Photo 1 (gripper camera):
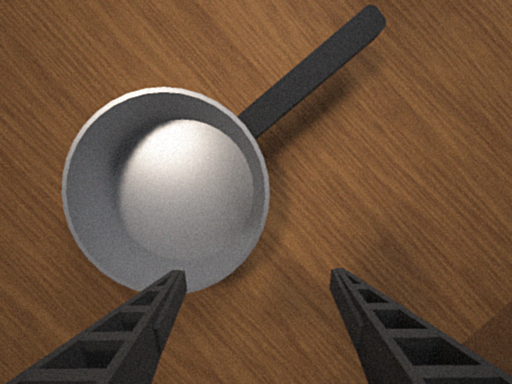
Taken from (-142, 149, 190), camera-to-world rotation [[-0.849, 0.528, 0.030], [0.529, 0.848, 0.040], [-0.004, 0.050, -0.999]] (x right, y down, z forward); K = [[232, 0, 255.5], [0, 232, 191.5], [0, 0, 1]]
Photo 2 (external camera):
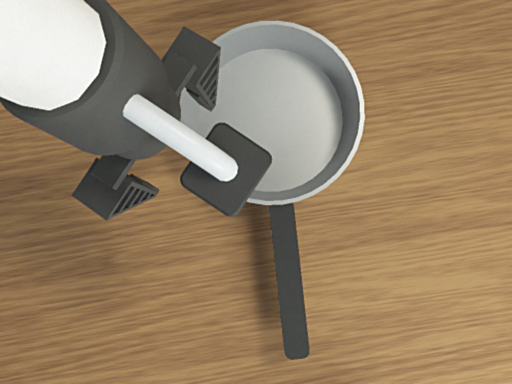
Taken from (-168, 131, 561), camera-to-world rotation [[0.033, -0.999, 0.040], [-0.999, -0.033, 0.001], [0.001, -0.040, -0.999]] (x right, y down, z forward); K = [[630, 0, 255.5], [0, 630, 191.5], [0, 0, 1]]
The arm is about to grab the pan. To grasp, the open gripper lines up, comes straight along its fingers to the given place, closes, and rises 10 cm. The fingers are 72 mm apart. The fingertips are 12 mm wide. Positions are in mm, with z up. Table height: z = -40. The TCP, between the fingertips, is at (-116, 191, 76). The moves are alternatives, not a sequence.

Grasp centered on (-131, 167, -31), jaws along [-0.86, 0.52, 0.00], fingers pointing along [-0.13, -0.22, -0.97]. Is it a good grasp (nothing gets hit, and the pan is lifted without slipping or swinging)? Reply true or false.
false

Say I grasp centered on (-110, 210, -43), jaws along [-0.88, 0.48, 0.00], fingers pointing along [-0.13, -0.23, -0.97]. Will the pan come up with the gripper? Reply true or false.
false
